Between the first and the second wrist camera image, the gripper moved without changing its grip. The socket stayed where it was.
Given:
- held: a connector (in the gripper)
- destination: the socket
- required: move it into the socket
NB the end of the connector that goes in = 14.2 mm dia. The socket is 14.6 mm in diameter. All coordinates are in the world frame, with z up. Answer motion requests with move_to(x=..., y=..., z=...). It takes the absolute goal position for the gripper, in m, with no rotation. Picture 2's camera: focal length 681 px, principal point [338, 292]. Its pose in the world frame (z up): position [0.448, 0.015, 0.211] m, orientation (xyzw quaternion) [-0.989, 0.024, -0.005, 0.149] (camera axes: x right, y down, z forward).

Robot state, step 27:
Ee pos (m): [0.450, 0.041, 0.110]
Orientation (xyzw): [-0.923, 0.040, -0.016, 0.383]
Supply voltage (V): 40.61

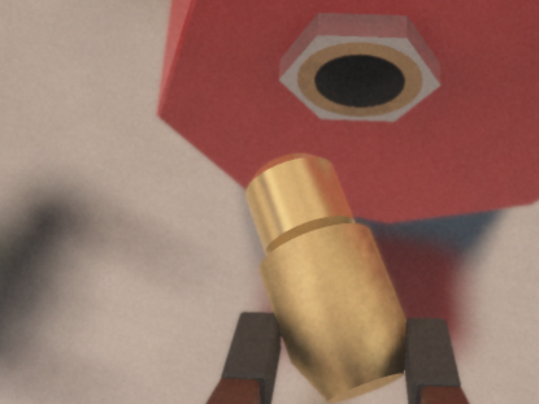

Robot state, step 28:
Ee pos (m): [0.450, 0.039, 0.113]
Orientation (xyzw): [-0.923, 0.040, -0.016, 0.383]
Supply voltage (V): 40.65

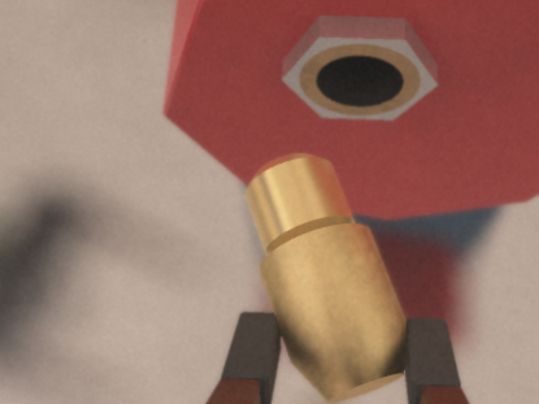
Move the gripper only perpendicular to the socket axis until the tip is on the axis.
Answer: move_to(x=0.461, y=0.038, z=0.110)
